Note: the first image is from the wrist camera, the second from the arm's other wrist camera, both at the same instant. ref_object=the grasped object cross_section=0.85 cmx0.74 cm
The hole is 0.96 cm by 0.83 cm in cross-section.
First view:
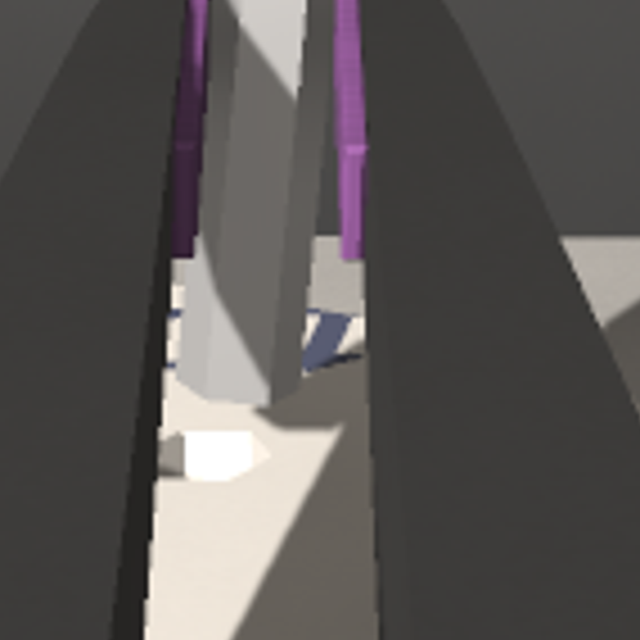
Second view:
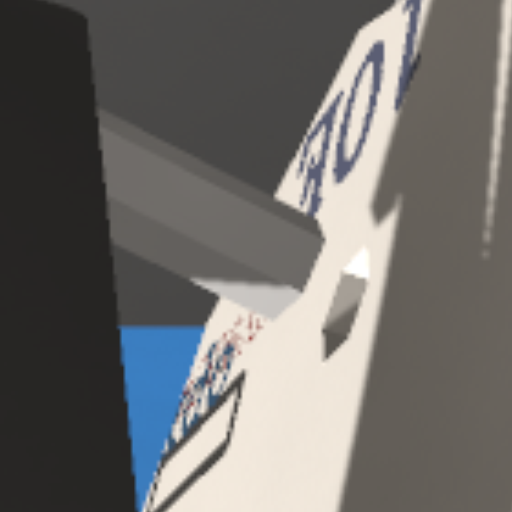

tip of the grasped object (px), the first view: (237, 385)
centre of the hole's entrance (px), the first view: (203, 454)
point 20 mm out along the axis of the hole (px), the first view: (187, 169)
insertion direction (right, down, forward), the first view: [0.05, 0.99, 0.13]
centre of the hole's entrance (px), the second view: (345, 304)
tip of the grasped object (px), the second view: (296, 270)
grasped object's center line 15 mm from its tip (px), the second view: (119, 181)
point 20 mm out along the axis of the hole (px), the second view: (97, 219)
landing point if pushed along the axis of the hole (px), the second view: (358, 290)
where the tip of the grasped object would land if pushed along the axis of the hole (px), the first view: (241, 456)
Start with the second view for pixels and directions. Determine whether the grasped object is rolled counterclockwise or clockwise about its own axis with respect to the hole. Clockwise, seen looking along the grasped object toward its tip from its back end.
counterclockwise
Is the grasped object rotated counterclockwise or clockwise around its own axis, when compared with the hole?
counterclockwise
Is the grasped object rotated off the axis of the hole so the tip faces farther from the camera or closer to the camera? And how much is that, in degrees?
farther, 4.8°
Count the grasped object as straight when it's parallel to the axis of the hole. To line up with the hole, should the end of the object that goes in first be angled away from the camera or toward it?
toward
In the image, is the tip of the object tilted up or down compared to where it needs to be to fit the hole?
down
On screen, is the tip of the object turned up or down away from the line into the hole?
down
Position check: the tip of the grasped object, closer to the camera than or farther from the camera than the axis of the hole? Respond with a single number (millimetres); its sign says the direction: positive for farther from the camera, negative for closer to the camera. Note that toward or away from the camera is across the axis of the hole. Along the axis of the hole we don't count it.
-2.3
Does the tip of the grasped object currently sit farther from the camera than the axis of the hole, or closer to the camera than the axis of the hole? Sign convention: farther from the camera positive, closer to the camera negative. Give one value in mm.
-2.3
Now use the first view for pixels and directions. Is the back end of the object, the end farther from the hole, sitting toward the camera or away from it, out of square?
Away from it
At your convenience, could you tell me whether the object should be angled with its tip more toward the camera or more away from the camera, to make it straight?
Away
